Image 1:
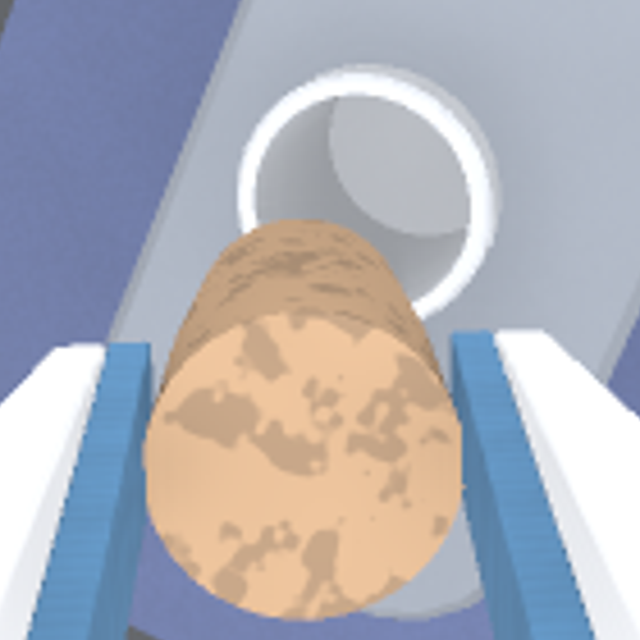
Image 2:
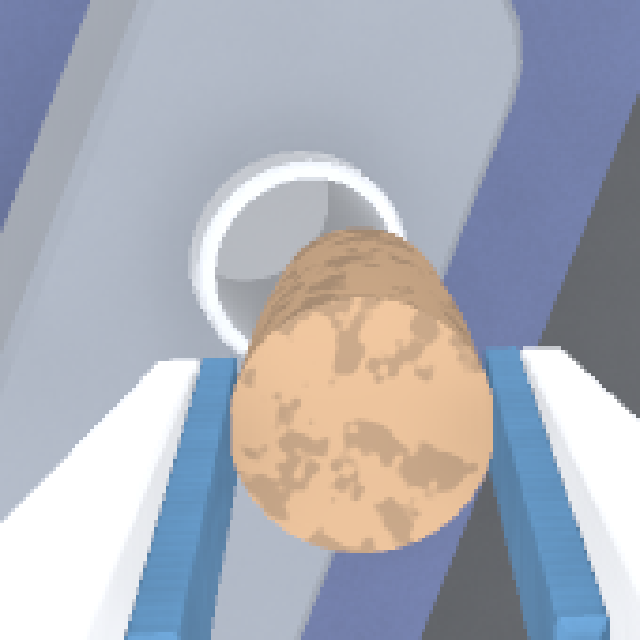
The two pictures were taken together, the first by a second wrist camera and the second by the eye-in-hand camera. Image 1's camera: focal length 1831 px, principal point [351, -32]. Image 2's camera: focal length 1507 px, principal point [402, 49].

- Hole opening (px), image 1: [360, 204]
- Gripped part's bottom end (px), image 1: [300, 319]
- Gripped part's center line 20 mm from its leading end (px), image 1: [303, 449]
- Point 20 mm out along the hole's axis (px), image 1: [285, 281]
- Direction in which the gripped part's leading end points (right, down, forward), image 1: [-0.04, -0.14, 0.99]
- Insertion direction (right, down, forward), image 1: [0.23, -0.11, 0.97]
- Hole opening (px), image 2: [305, 267]
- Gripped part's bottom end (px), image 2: [359, 311]
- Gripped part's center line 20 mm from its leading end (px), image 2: [362, 413]
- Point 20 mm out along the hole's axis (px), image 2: [372, 346]
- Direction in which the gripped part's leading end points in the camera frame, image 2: [-0.04, -0.14, 0.99]
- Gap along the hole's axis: 19.4 mm
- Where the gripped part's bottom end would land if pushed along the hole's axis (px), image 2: [296, 240]
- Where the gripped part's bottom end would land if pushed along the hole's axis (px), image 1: [371, 239]
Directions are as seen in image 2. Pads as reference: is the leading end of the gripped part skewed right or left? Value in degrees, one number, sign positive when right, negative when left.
0
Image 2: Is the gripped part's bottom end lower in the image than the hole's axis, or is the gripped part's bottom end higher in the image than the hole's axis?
Higher
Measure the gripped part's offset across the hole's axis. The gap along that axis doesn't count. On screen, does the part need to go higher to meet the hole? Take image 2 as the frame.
No
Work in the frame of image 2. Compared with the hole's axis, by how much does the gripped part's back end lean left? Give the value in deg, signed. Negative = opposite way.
16
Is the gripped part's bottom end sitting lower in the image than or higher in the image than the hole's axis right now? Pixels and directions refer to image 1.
Lower
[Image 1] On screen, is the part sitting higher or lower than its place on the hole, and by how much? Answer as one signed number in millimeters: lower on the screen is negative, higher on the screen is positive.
-2.5 mm
